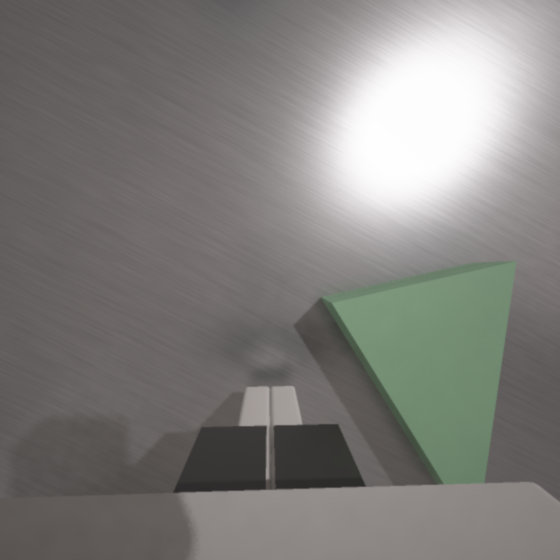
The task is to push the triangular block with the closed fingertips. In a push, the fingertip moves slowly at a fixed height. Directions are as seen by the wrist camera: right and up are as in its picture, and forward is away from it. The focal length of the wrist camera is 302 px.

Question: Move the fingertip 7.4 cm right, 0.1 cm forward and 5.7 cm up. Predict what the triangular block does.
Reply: It slides, and turns clockwise by about 55° (seen from above).
